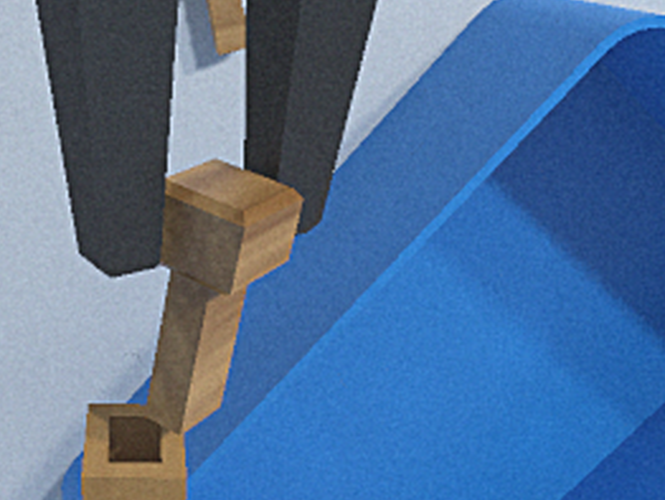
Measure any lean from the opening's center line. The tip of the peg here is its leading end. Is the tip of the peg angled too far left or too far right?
Too far left
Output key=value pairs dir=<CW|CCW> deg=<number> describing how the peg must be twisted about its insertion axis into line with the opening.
dir=CCW deg=37
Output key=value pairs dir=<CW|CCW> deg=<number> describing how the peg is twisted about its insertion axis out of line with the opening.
dir=CW deg=37
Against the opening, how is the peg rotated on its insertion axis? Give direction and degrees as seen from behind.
Clockwise 37°
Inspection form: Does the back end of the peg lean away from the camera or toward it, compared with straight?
The back end leans 2° toward the camera.
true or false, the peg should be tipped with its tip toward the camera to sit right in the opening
true
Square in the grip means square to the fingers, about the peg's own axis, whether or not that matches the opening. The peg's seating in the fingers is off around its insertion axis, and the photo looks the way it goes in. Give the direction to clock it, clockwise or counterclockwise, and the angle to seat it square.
clockwise, 23°
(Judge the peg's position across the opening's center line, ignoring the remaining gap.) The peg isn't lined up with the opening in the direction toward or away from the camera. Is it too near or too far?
Too far
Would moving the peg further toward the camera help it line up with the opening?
Yes
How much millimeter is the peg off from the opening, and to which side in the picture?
5.4 mm to the right
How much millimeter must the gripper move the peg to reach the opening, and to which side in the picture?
5.4 mm to the left
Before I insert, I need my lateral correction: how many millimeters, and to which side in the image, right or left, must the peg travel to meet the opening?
5.4 mm, left
